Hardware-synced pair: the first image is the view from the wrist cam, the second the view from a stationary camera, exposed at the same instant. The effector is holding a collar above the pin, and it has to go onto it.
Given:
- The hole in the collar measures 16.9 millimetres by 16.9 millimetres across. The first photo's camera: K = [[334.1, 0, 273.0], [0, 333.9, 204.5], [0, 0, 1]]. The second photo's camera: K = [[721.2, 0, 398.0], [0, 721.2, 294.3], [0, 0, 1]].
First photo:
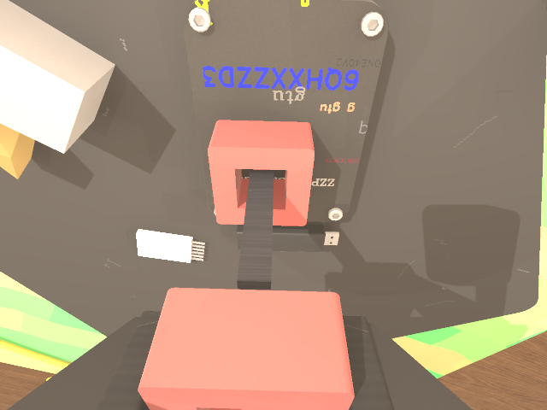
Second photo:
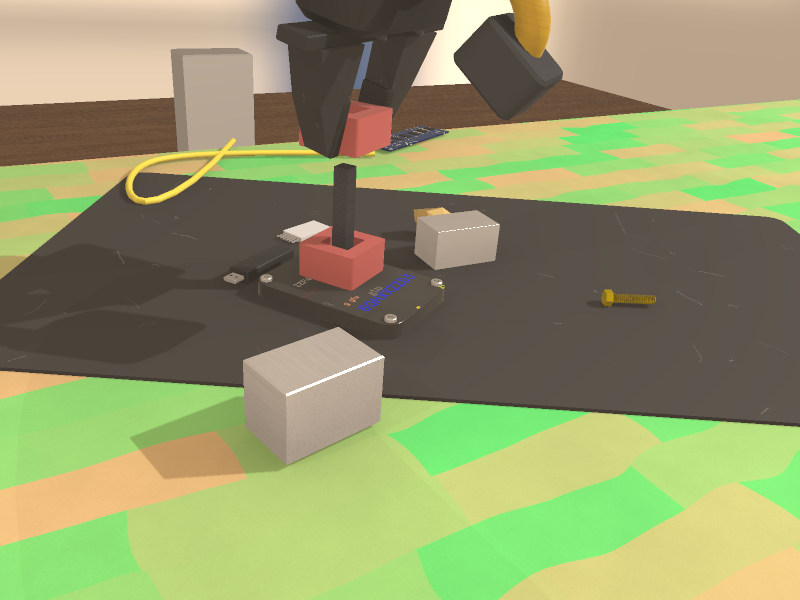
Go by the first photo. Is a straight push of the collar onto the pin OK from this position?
Yes. It's lined up and straight, so slide it straight on.

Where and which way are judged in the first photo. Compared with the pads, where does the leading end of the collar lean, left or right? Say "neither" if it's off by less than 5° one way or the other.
neither
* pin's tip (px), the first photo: (254, 291)
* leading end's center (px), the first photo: (254, 332)
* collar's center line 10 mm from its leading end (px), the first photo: (251, 380)
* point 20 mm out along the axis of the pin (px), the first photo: (248, 376)
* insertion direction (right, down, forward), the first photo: [0.02, -0.66, 0.75]
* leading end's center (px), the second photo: (345, 144)
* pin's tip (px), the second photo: (345, 166)
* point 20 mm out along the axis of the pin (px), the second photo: (346, 125)
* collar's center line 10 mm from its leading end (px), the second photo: (346, 124)
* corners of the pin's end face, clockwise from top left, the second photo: (333, 166), (342, 162), (356, 165), (347, 169)
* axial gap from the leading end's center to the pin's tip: 10.8 mm
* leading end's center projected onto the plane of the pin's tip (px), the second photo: (344, 166)
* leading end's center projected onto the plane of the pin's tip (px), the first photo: (257, 291)
